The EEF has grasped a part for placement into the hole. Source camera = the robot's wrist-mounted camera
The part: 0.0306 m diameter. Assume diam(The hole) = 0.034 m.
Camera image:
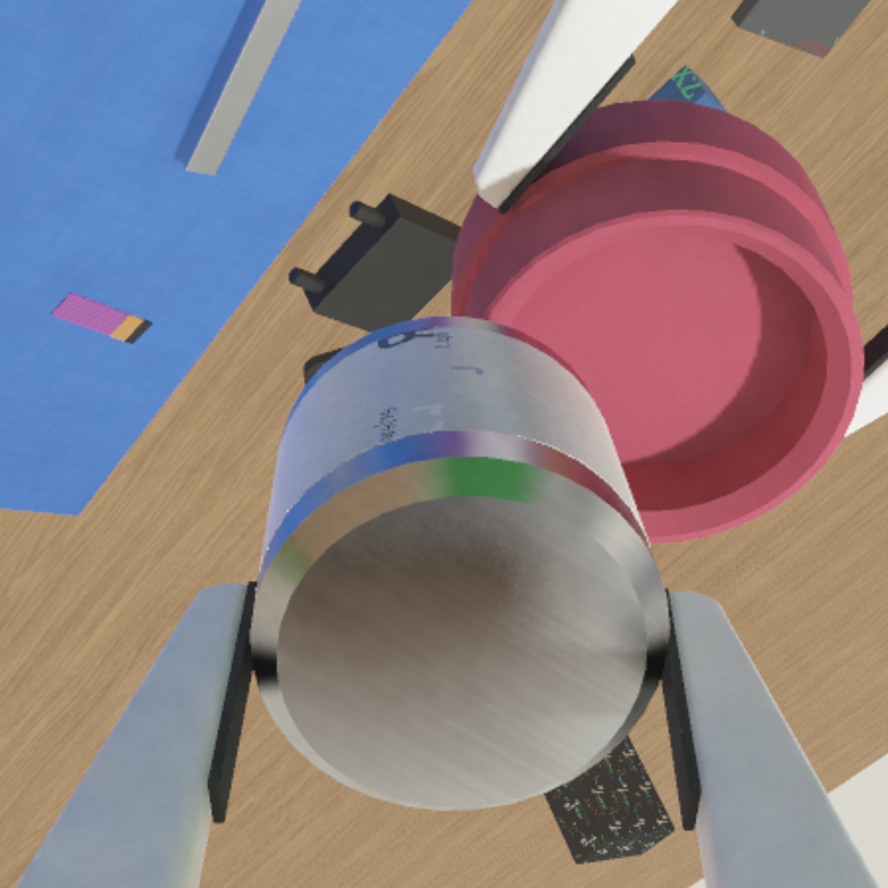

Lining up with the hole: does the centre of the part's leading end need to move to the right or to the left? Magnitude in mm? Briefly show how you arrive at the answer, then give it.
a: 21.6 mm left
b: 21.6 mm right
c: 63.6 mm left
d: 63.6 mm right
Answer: Leading end at (444, 464), hole at (662, 393)
Gap along the axis ≈ 13.7 mm
Pushed straight in, it lands at (447, 383)
Its miss has a component of 213.4 px to the left
Scale that way ≈ 9.88 px/mm
Offset = 213.4 / 9.88 = 21.6 mm
Answer: b
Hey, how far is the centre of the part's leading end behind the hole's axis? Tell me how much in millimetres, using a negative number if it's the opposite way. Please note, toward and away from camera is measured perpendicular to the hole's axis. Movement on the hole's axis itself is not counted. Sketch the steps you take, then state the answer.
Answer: Leading end at (444, 464), hole at (662, 393)
Gap along the axis ≈ 13.7 mm
Pushed straight in, it lands at (447, 383)
Its miss has a component of 28.2 px toward the viewer
Scale that way ≈ 8.21 px/mm
Offset = 28.2 / 8.21 = 3.4 mm
Answer: -3.4
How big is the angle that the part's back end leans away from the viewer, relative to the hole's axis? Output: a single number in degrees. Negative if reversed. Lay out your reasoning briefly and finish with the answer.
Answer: If it were straight, the part would be seen about 37° from end-on
It's seen about 26° from end-on
Its back end leans 37 - 26 = 11° toward the viewer, so its leading end points away from the viewer
Answer: -11
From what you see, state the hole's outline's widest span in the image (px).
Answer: 337 px
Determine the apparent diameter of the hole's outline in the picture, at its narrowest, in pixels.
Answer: 275 px
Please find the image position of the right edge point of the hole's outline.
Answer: (831, 379)
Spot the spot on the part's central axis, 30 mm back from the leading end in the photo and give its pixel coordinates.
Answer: (461, 643)
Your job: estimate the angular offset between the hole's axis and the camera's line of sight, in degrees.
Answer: 35°
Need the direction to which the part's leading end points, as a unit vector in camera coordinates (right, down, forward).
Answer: [-0.06, -0.44, 0.90]
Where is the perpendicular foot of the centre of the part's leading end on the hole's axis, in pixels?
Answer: (678, 475)
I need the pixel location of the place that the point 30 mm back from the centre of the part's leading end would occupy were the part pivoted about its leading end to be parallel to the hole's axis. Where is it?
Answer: (436, 703)
